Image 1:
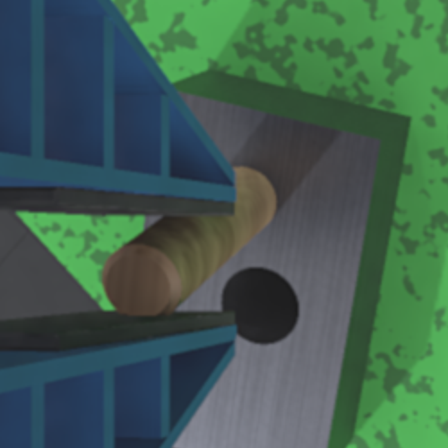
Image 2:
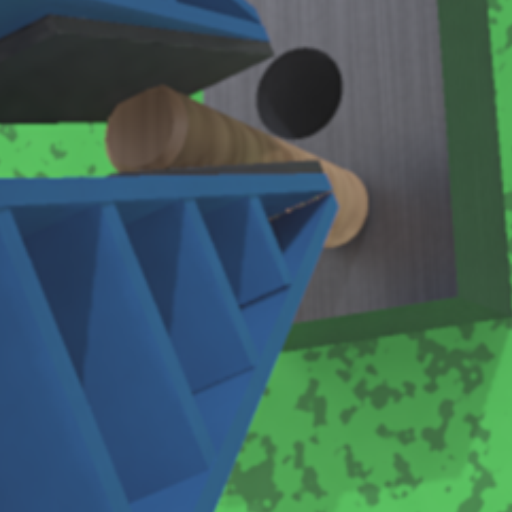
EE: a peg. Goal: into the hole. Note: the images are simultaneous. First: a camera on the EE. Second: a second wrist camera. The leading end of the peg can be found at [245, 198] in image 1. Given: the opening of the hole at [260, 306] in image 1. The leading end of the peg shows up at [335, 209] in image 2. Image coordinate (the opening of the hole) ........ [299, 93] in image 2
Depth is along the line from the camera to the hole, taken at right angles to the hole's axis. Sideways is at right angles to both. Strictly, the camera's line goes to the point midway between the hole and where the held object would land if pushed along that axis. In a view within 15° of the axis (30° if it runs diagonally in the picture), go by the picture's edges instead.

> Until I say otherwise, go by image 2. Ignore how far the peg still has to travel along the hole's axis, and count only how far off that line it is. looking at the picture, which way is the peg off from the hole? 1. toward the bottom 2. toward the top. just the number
1

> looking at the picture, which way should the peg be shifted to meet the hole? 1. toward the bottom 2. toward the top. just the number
2

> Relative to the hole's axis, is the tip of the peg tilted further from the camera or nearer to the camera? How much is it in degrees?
2.5° nearer

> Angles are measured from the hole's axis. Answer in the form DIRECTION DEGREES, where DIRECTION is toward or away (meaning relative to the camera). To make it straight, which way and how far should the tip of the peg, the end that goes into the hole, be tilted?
away 2.5

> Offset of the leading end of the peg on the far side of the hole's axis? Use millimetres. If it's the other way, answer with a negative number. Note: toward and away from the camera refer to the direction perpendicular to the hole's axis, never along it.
-10
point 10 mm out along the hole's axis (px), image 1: [230, 332]
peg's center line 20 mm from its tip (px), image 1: [185, 247]
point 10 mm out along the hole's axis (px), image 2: [250, 66]
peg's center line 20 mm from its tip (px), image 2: [225, 164]
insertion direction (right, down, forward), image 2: [0.29, 0.25, 0.93]
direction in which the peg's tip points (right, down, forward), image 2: [0.33, 0.26, 0.91]
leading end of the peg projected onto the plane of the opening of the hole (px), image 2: [337, 210]
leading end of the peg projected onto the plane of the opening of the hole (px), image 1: [246, 197]

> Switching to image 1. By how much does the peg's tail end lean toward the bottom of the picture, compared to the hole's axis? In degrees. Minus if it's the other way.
+1.6

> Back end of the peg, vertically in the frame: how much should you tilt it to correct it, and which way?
1.6°, up
